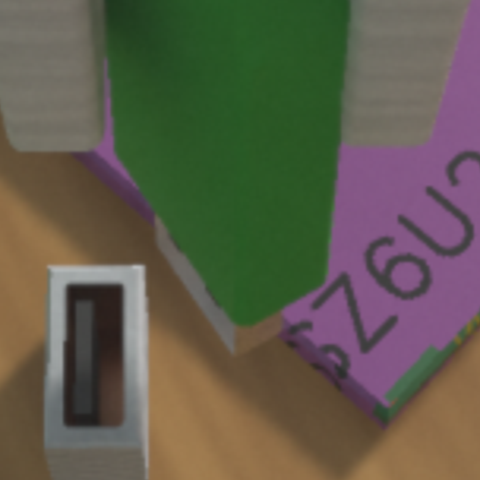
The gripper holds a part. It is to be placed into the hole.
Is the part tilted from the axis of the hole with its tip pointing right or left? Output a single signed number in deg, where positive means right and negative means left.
-1

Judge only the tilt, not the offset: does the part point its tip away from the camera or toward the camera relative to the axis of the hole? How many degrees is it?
toward, 6°

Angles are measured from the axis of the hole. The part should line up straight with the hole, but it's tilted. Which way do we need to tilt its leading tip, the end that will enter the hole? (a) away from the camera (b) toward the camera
a

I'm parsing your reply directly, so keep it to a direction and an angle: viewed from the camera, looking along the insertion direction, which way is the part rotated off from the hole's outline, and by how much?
counterclockwise 31°

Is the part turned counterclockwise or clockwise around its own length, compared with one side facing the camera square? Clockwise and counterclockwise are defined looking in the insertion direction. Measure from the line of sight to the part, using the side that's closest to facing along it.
counterclockwise

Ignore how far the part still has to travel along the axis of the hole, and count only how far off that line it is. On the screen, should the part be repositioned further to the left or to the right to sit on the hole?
It should be repositioned further to the left.

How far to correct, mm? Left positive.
10.4 mm

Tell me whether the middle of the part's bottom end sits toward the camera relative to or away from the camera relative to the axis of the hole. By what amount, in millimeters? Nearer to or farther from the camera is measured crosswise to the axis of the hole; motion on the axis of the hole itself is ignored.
away, 2.0 mm

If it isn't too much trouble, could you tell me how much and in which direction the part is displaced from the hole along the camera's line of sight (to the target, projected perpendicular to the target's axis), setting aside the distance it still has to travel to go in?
2.0 mm away from the camera
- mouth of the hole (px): [93, 353]
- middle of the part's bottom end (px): [218, 286]
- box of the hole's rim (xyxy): [62, 281, 124, 428]
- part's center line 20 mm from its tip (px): [218, 160]
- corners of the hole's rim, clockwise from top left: [64, 282], [124, 281], [124, 427], [62, 428]
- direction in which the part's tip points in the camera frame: [0.00, 0.53, 0.85]
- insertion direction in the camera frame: [0.00, 0.43, 0.90]
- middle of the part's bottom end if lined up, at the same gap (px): [88, 322]
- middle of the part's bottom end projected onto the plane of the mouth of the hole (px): [218, 318]
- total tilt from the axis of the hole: 6°
